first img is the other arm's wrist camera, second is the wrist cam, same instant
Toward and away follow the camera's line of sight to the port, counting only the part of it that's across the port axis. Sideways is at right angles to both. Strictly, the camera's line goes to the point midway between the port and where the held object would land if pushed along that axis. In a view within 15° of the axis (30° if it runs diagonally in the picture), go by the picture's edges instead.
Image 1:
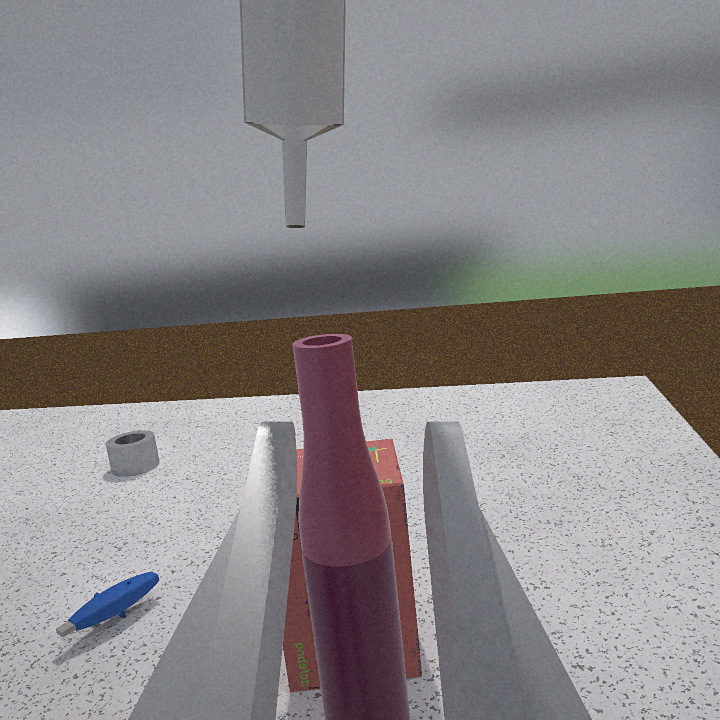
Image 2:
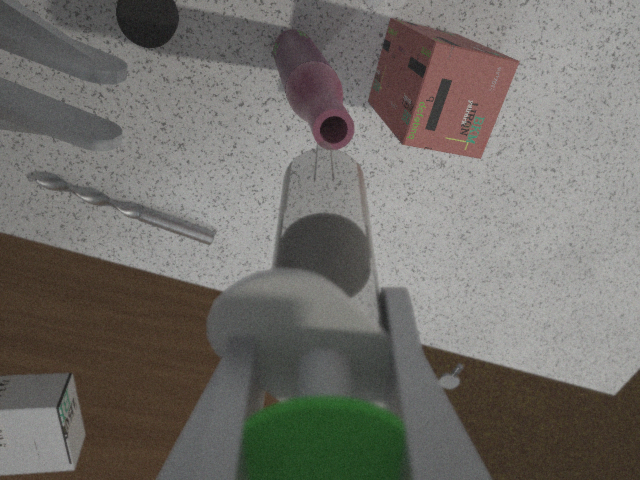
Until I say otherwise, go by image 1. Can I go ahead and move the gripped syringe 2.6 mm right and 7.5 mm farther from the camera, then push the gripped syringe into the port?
Not yet. Tilt the gripped syringe's tail end 7° left and 7° farther from the camera, pivoting on its tip. Then make that move, and guide it straight in.
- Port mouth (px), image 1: [322, 340]
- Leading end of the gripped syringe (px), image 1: [295, 226]
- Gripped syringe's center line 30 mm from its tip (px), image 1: [293, 61]
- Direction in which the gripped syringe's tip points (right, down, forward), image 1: [-0.02, 0.93, 0.36]
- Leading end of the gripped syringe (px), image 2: [323, 147]
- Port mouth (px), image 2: [333, 130]
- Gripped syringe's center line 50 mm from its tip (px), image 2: [323, 269]
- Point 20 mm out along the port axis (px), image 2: [345, 153]
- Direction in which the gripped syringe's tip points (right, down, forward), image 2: [0.00, -0.59, 0.81]
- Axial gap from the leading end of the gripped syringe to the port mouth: 25.3 mm
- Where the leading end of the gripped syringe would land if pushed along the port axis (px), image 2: [311, 118]
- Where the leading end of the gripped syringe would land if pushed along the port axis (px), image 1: [310, 349]
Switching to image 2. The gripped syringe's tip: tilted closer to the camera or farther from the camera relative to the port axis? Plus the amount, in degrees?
Closer, 1°
